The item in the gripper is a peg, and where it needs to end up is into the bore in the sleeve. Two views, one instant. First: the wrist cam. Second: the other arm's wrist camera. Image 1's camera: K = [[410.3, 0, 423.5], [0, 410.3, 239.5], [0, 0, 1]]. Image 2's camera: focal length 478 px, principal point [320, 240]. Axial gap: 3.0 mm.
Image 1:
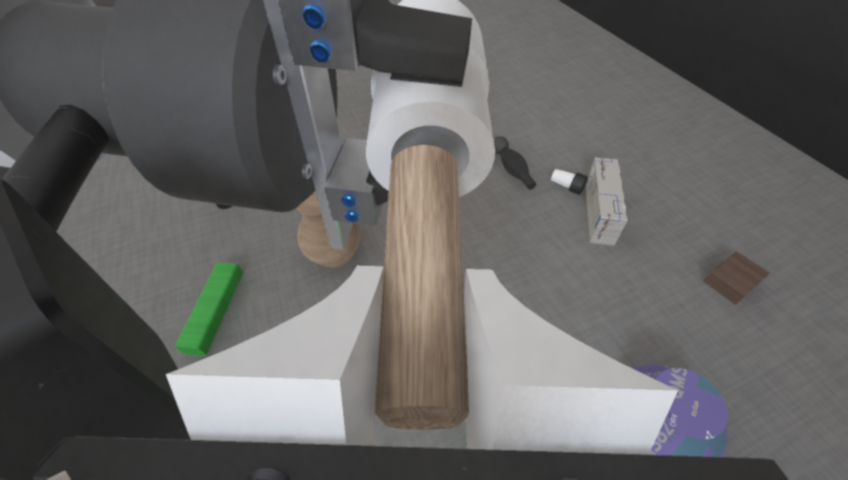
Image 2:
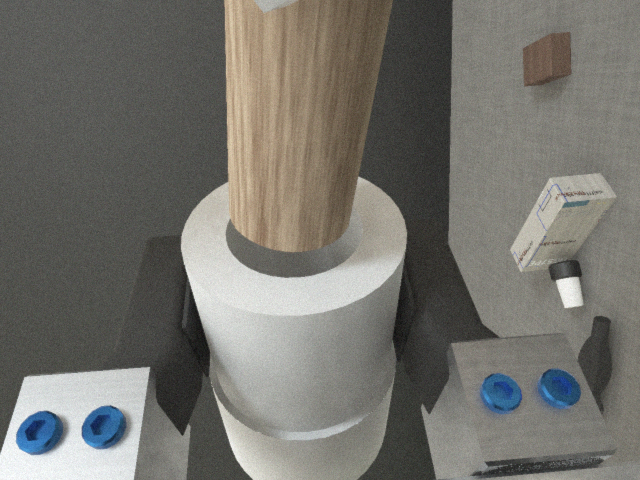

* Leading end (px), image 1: [423, 163]
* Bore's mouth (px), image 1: [430, 158]
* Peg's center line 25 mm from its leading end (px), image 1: [423, 241]
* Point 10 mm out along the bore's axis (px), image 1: [430, 183]
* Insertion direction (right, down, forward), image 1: [0.01, -0.78, 0.62]
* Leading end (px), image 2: [289, 220]
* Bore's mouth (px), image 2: [294, 227]
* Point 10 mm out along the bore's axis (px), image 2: [291, 176]
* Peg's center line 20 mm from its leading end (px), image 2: [300, 98]
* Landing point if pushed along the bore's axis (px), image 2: [290, 235]
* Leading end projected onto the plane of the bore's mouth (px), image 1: [424, 156]
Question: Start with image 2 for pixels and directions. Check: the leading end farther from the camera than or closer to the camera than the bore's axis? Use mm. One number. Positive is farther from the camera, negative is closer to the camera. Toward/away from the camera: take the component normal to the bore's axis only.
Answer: -1.7
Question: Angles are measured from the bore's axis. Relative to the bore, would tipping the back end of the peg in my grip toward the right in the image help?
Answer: No
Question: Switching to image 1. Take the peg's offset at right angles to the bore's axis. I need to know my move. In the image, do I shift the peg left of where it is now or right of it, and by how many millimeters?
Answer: Right of it, 1.7 mm
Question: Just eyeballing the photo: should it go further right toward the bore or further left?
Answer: It should go further right.
